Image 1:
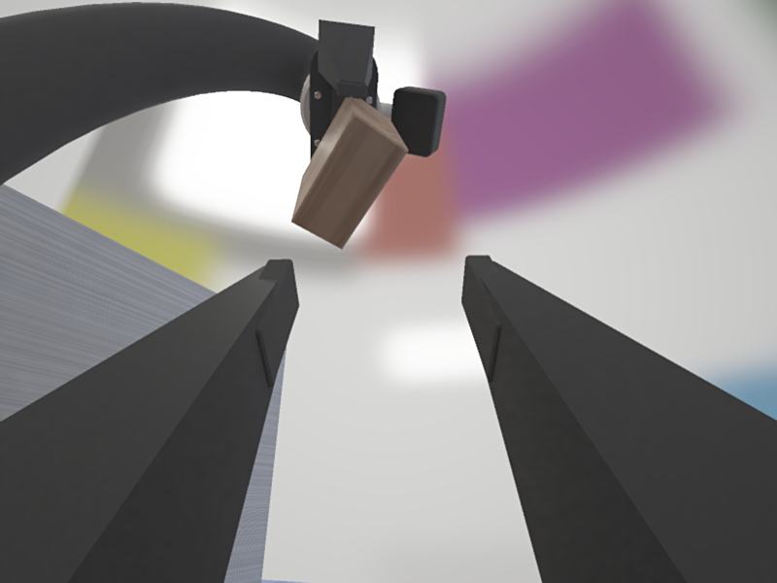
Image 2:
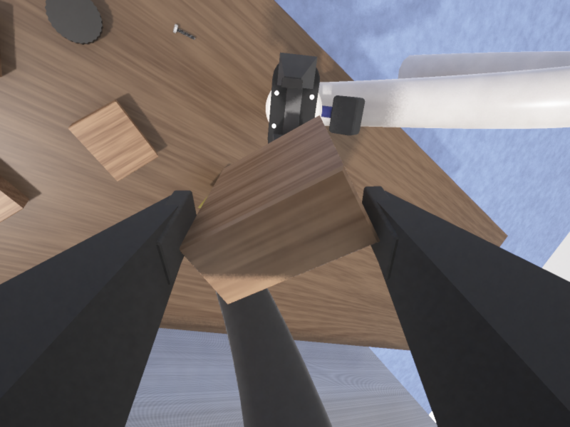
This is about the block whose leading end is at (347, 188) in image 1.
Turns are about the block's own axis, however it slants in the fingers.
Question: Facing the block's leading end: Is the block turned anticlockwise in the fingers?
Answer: No
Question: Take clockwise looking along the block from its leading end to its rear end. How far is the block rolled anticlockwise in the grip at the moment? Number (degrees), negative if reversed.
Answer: -28
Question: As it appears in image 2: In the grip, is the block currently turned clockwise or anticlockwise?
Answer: Anticlockwise
